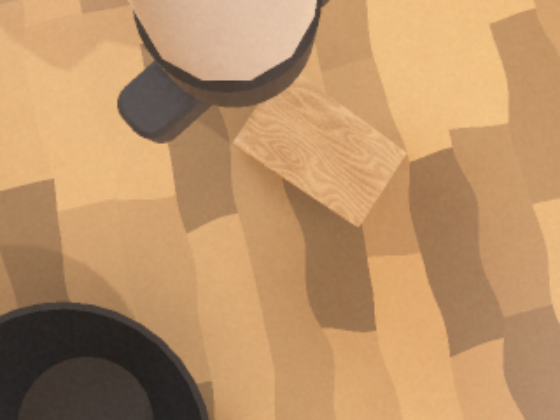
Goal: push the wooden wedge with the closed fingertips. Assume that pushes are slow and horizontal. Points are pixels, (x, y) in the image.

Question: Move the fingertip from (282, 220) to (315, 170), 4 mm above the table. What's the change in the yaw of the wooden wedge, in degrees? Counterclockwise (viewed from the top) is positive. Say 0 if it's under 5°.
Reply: 25
